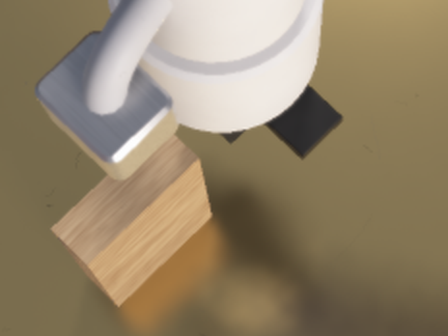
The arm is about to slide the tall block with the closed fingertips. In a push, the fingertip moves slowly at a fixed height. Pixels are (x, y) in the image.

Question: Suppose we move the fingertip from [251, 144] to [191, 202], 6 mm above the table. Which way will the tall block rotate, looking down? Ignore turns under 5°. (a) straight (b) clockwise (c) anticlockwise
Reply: a
